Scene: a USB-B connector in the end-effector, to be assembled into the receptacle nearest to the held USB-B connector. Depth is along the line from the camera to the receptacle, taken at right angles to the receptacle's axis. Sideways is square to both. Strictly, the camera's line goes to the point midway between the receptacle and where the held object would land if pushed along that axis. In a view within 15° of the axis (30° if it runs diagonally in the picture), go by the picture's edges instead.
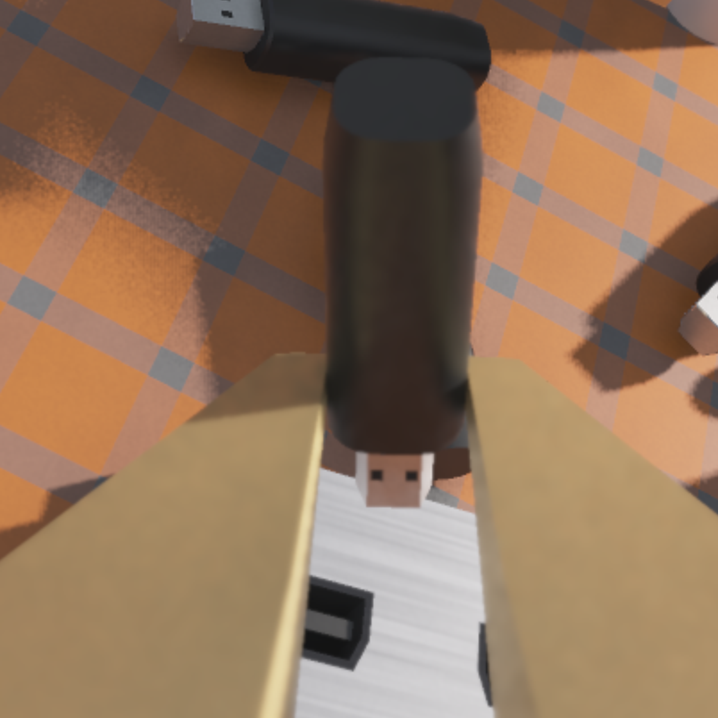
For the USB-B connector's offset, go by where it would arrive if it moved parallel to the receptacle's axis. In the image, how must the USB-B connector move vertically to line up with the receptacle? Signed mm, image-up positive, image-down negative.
-6 mm

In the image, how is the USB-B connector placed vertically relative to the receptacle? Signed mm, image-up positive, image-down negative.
+6 mm

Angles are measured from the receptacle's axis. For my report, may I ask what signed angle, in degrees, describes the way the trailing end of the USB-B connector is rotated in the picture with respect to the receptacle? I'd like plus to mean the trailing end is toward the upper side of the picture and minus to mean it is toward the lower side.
+24°

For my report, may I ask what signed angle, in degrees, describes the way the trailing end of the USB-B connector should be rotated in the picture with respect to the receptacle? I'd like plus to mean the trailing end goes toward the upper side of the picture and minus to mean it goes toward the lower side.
-24°

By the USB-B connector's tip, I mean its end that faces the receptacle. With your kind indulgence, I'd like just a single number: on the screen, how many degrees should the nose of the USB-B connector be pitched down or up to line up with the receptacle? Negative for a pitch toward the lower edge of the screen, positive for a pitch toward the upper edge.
+24°

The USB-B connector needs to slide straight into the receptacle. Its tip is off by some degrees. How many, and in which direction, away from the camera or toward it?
8 degrees, away from the camera.

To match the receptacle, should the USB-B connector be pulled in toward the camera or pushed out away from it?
Pulled in

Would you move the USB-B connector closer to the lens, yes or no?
Yes

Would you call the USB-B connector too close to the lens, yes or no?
No
